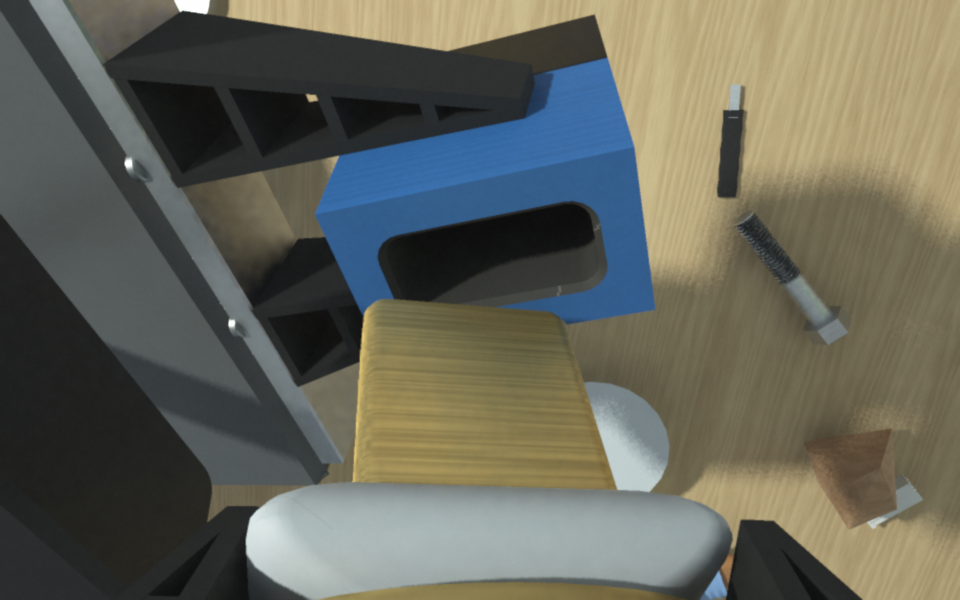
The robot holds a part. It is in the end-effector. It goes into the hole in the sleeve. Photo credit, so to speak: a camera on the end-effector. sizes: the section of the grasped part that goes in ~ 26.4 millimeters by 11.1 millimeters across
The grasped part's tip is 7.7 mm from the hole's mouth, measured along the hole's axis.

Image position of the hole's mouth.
x=492, y=264
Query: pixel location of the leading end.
x=462, y=336
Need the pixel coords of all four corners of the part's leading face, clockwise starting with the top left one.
x=370, y=297, x=562, y=312, x=544, y=371, x=364, y=360
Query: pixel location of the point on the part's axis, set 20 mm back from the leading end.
x=476, y=453
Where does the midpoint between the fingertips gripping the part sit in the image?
x=496, y=563
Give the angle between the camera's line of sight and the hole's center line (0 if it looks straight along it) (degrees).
36°
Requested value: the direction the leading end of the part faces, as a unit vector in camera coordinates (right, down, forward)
[-0.10, -0.60, 0.79]
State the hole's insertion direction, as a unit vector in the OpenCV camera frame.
[0.04, -0.63, 0.78]
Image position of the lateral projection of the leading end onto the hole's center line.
x=491, y=300
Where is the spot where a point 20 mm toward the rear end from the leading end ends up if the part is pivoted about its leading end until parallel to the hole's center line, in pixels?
x=452, y=458
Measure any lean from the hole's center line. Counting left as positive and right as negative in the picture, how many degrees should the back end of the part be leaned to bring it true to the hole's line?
8°
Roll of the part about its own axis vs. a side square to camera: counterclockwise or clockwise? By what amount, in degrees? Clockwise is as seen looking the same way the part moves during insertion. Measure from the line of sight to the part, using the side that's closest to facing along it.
Clockwise, 14°
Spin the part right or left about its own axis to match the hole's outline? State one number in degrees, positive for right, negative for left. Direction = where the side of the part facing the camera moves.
-24
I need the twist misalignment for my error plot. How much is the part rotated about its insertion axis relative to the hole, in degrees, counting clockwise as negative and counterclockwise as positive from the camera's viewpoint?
-24°
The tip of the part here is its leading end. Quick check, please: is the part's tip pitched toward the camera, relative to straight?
No
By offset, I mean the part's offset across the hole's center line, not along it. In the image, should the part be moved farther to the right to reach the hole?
Yes
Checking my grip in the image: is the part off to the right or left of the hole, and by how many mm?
Left, 3 mm
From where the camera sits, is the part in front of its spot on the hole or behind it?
behind
